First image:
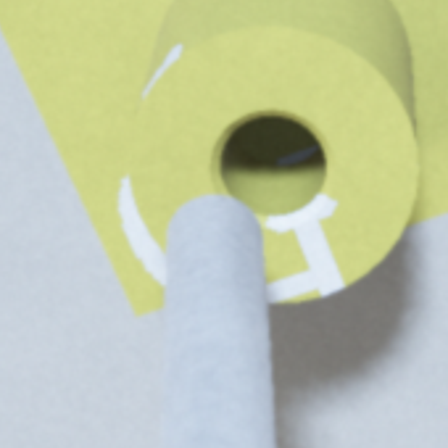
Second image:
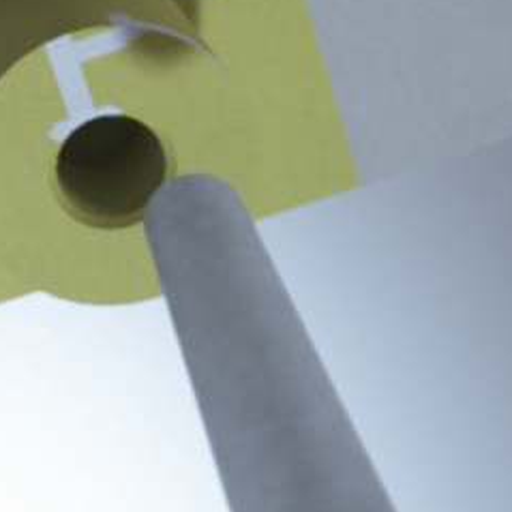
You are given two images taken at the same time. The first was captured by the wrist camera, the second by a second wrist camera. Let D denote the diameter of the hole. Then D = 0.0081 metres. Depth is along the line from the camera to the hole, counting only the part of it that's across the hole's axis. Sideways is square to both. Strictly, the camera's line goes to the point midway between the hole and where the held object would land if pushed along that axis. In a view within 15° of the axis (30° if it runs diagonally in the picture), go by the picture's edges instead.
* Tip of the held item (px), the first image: (215, 239)
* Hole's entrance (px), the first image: (272, 170)
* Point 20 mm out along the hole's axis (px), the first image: (260, 284)
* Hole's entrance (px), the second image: (112, 169)
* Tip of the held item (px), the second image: (195, 221)
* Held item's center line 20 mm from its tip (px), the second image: (247, 355)
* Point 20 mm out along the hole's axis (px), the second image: (165, 288)
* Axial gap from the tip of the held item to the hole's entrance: 11 mm
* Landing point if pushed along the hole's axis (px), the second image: (162, 161)
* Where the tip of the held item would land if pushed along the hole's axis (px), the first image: (224, 178)

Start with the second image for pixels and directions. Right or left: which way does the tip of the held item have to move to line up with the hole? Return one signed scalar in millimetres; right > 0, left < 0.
-4

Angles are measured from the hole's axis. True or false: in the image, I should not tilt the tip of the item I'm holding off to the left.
False

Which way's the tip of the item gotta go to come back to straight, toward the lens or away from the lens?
Toward

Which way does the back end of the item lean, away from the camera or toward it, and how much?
Toward the camera, 4 degrees.

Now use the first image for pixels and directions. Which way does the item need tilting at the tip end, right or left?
Right
